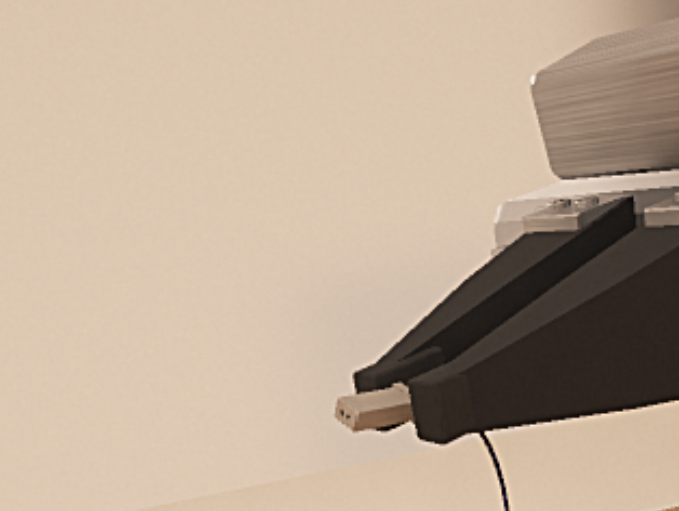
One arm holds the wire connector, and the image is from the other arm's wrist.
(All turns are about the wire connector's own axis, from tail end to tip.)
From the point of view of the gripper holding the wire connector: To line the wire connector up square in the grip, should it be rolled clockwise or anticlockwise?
Clockwise
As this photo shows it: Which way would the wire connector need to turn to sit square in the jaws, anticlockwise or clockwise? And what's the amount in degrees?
19 degrees anticlockwise
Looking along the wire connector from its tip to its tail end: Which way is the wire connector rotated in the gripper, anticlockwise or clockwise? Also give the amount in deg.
19 degrees clockwise
